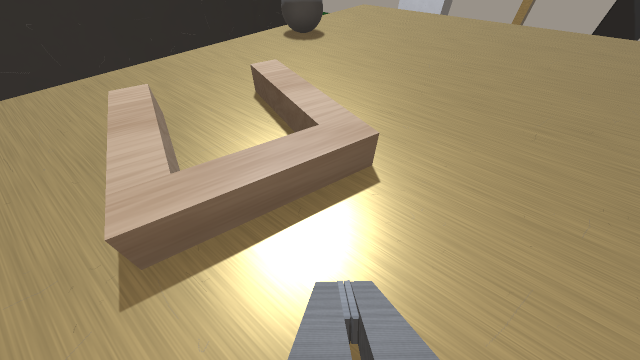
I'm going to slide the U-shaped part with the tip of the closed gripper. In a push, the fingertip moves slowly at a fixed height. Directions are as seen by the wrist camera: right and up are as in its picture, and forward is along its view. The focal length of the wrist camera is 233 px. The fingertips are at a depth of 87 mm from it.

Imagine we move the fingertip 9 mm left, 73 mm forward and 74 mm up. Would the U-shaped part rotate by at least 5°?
Yes

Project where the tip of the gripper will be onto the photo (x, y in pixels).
(319, 132)

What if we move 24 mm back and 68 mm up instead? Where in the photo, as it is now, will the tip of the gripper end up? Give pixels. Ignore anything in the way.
(352, 81)

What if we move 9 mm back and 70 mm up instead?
(346, 95)
